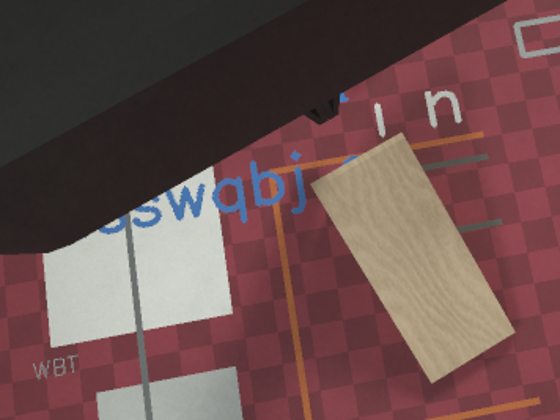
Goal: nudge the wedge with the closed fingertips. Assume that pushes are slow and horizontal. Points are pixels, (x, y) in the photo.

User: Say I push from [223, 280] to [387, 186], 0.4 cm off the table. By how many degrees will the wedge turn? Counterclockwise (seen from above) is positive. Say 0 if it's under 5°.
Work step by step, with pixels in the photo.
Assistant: In the photo, it goes mostly right.
The center of mass is at [403, 241].
The push's line passes above the center of mass.
Pushing right, above the center of mass, turns it clockwise.
Answer: -38
